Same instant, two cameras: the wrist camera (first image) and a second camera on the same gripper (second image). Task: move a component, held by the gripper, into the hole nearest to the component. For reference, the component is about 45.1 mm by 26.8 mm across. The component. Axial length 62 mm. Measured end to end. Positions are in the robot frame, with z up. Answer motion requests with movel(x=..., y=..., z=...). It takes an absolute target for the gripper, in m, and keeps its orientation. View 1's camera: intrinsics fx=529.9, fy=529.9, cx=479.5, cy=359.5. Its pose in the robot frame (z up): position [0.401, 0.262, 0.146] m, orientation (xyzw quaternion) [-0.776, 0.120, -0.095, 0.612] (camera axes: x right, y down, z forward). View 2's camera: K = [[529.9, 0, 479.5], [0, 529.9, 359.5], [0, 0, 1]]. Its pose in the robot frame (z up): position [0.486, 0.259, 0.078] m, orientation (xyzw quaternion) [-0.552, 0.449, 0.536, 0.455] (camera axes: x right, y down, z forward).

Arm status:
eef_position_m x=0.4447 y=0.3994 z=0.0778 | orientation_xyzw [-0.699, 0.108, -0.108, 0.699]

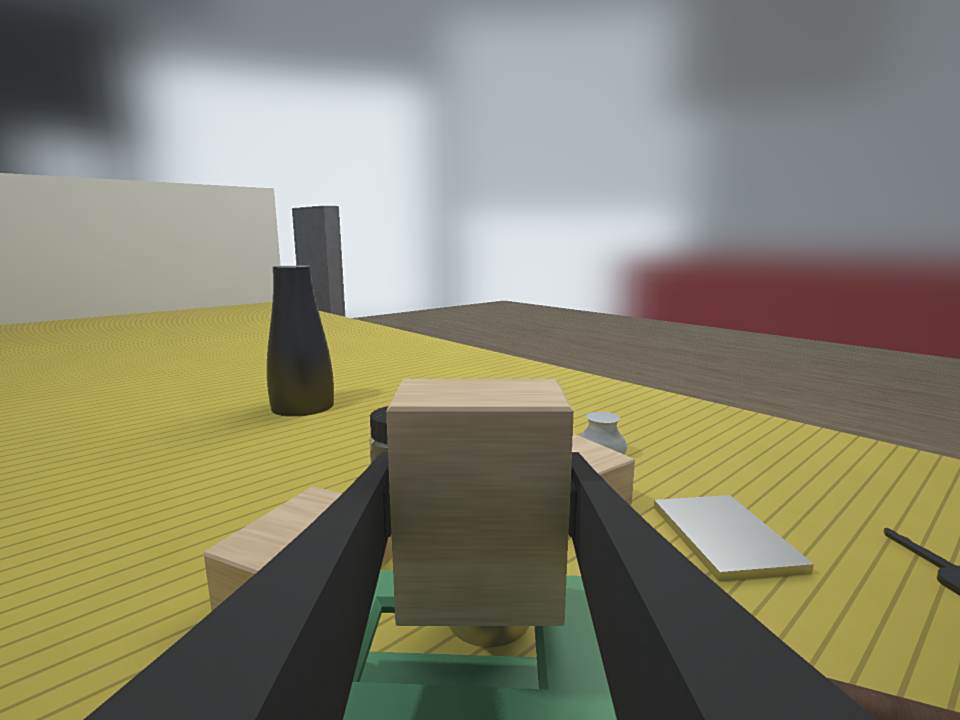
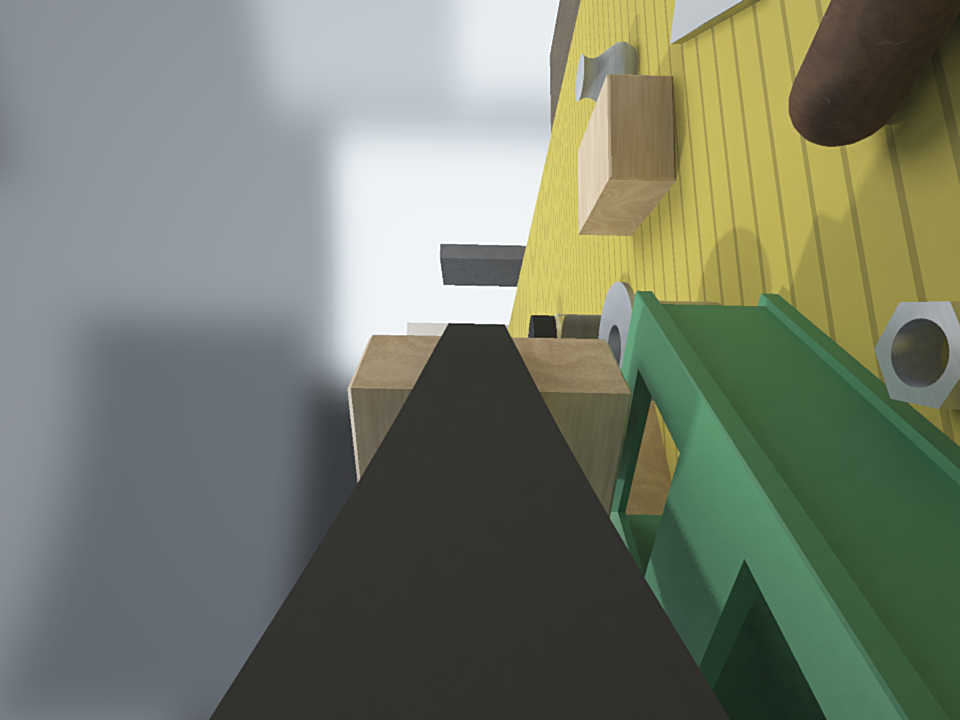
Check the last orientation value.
[-0.699, 0.108, -0.108, 0.699]
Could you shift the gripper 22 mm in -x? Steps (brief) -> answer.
Now at x=0.4447 y=0.3994 z=0.0778
Move by x=-0.0220 y=0.0000 z=0.0000
x: 0.4447 - 0.0220 = 0.4227
y: 0.3994 + 0.0000 = 0.3994
z: 0.0778 + 0.0000 = 0.0778
Answer: movel(x=0.4227, y=0.3994, z=0.0778)
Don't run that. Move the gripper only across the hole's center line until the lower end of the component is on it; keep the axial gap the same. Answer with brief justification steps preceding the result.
Now at x=0.4447 y=0.3994 z=0.0778
Move by x=-0.0100 y=-0.0065 z=0.0000
x: 0.4447 - 0.0100 = 0.4347
y: 0.3994 - 0.0065 = 0.3929
z: 0.0778 + 0.0000 = 0.0778
Answer: movel(x=0.4347, y=0.3929, z=0.0778)
